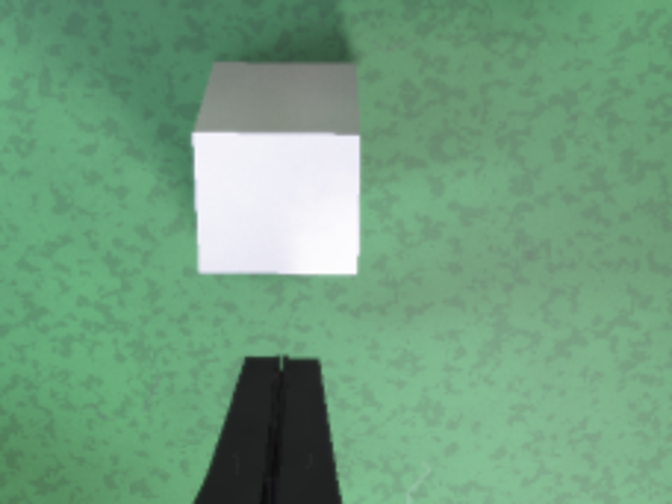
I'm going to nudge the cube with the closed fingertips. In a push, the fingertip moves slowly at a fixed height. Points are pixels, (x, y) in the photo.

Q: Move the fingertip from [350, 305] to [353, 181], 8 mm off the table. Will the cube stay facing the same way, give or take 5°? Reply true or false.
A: false
